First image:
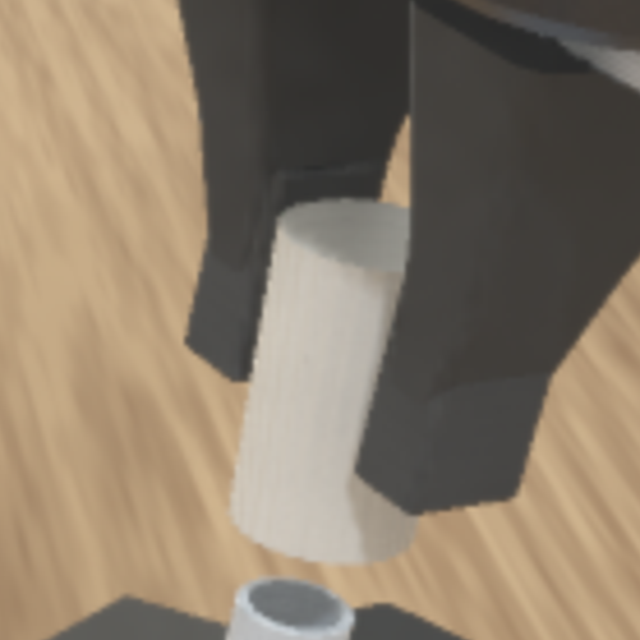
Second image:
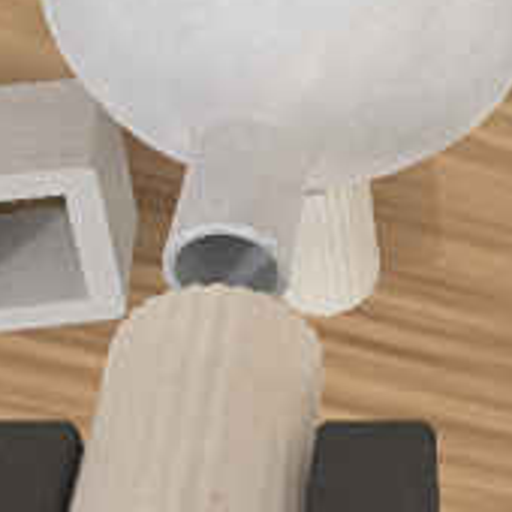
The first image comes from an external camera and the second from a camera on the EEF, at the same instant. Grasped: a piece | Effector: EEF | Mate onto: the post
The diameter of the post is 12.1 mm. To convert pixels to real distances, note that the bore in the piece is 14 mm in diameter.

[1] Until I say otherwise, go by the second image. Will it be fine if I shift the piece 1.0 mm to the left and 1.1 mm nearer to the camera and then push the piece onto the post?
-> No. Swing the piece's rear end 2° to the left and 2° further from the camera, pivoting on its leading end. Then make that move, and guide it straight on.
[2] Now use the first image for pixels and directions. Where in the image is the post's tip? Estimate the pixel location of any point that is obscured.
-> [295, 604]
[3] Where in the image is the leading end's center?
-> [321, 522]
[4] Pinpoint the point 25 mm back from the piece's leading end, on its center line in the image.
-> [367, 284]
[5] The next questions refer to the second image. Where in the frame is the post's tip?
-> [226, 271]
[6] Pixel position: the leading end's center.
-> [218, 359]
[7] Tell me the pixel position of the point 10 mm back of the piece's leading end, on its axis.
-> [201, 457]
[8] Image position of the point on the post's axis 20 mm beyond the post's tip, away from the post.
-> [181, 462]
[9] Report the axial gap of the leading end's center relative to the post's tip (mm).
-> 8.8 mm
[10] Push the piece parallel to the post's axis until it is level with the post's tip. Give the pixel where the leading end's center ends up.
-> [235, 281]
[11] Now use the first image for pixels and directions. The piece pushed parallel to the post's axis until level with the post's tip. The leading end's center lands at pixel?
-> [302, 599]
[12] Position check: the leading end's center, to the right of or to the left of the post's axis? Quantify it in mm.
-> Right, 0.5 mm
